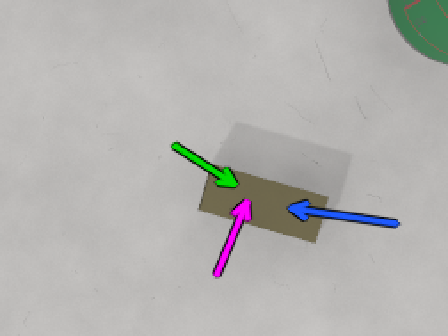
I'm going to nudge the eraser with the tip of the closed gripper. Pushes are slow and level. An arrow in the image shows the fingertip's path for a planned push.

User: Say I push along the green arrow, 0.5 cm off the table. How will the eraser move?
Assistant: It slides along with almost no turn.
